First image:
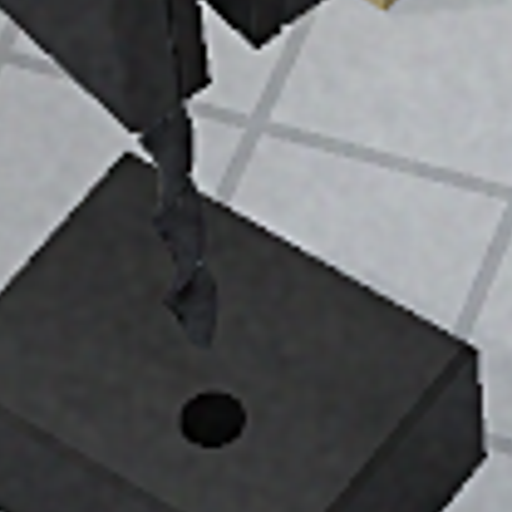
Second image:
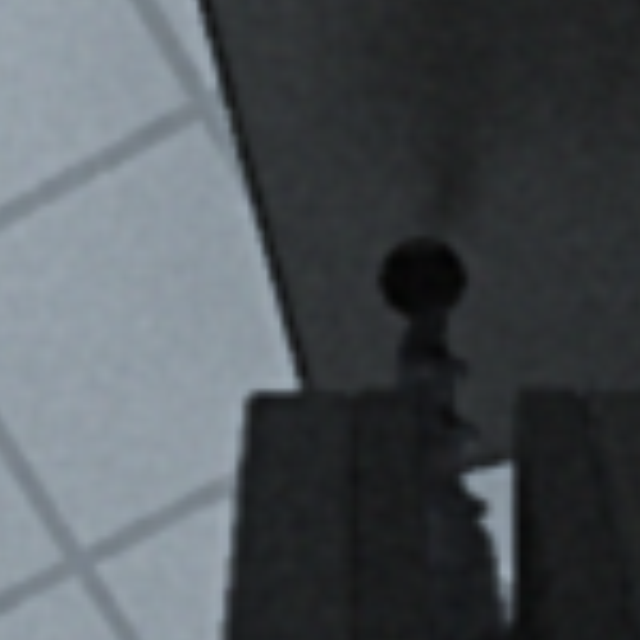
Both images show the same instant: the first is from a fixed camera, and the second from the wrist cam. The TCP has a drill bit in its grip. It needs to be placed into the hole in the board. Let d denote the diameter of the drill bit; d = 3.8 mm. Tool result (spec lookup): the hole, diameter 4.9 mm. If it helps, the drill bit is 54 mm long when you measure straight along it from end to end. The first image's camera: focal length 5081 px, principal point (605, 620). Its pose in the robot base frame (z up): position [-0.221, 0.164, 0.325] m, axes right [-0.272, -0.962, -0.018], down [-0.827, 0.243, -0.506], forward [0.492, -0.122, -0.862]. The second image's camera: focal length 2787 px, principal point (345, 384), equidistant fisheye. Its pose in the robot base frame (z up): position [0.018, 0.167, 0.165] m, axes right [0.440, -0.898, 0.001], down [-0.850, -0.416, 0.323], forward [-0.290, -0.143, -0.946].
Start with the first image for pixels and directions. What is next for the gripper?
It's lined up and straight, so push it straight in.
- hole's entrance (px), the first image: (212, 419)
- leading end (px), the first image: (195, 329)
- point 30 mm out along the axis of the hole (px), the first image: (174, 178)
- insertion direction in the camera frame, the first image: [0.02, 0.51, 0.86]
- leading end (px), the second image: (428, 334)
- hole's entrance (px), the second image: (422, 279)
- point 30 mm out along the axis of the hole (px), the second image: (440, 469)
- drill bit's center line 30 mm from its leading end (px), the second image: (452, 556)
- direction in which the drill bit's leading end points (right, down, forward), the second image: [0.00, -0.32, 0.95]
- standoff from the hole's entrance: 11.3 mm
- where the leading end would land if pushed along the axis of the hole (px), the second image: (422, 272)
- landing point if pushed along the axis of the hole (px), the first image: (209, 416)
